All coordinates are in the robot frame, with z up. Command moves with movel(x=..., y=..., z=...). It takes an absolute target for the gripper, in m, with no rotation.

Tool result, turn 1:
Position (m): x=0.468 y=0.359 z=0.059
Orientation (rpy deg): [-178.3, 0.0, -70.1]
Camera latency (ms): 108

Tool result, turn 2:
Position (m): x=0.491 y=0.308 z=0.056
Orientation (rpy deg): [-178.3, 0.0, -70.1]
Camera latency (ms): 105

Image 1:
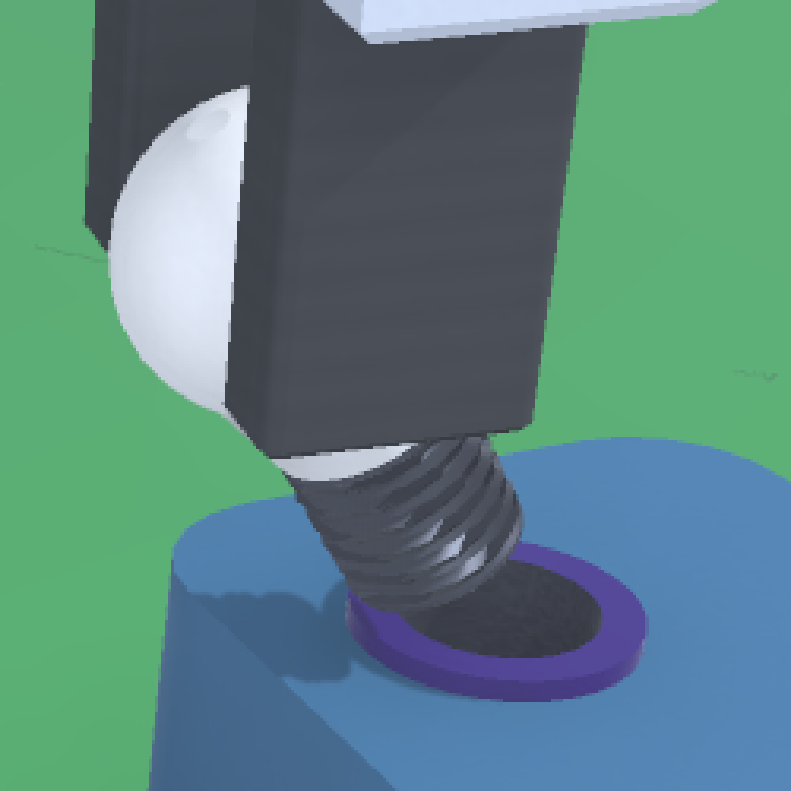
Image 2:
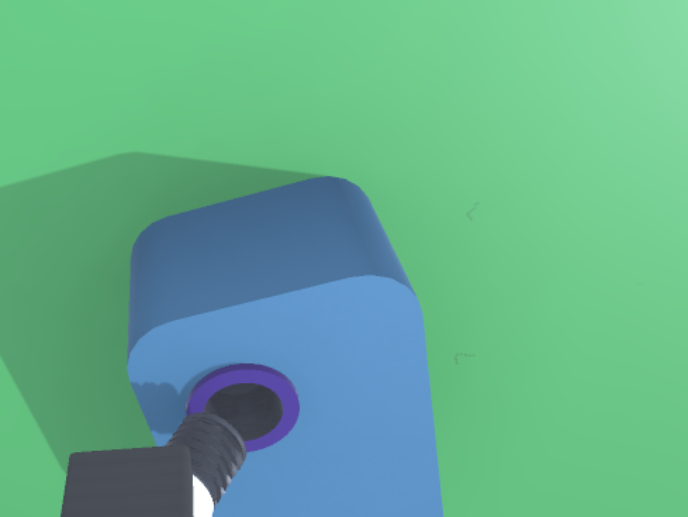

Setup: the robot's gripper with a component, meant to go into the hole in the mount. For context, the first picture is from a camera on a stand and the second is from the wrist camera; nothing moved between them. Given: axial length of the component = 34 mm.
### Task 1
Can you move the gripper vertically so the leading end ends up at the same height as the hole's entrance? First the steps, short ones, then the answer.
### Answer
Now at x=0.491 y=0.308 z=0.056
Move by x=0.000 y=0.000 z=-0.005
x: 0.491 + 0.000 = 0.491
y: 0.308 + 0.000 = 0.308
z: 0.056 - 0.005 = 0.051
Final answer: movel(x=0.491, y=0.308, z=0.051)

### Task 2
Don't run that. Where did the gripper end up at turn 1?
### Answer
x=0.468 y=0.359 z=0.059

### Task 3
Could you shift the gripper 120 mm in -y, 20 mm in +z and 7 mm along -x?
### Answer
movel(x=0.484, y=0.188, z=0.076)
